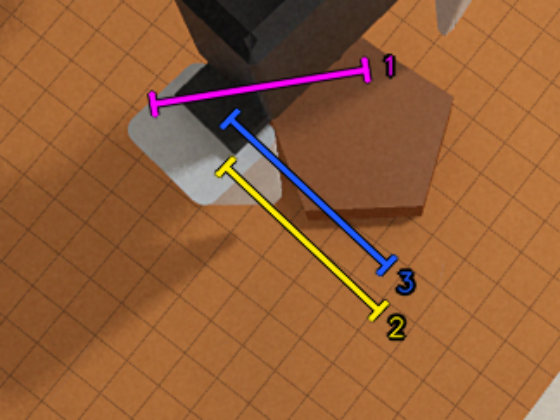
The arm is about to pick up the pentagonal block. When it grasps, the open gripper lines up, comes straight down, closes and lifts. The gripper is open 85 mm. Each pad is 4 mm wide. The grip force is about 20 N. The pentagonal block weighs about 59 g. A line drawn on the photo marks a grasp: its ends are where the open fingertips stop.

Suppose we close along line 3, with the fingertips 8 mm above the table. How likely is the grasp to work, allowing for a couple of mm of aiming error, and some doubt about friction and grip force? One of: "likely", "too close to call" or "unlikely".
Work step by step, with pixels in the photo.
Open fingertips: (230, 118) and (386, 265)
Way in: clear.
The fingers overlap it by 11 mm from their tips.
They meet a corner or a slope.
That's too steep for friction to hold.
Answer: unlikely
